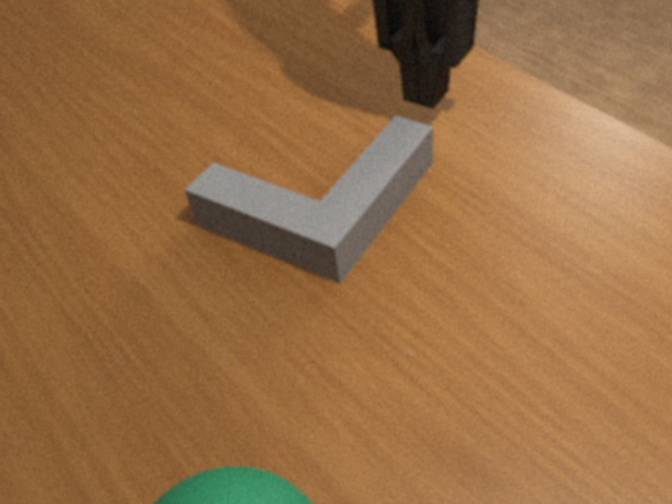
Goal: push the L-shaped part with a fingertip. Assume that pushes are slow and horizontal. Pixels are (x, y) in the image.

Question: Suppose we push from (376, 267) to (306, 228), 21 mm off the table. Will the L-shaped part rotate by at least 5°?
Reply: Yes
